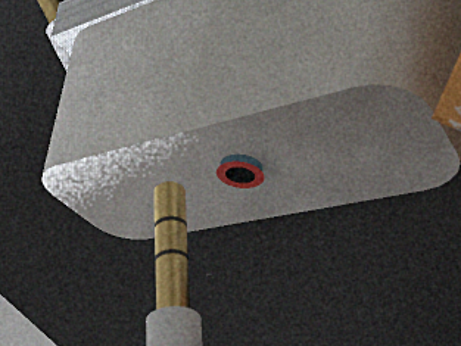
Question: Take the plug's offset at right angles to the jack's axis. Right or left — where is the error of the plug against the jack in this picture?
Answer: Left
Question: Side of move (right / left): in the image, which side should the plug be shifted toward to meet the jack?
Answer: Right
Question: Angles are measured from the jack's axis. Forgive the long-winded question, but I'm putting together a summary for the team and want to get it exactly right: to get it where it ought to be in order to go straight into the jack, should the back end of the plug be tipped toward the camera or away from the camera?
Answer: Away
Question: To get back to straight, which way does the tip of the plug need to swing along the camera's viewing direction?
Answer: Toward the camera
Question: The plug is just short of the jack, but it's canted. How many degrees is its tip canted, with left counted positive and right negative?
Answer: +11°
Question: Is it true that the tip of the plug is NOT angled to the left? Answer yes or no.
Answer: no
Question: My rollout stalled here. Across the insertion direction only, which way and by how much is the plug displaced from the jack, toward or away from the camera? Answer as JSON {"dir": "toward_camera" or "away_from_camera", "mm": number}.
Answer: {"dir": "toward_camera", "mm": 12.9}
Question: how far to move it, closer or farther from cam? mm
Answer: farther, 12.9 mm
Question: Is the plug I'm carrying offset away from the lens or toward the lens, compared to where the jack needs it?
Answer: It's offset toward the lens.
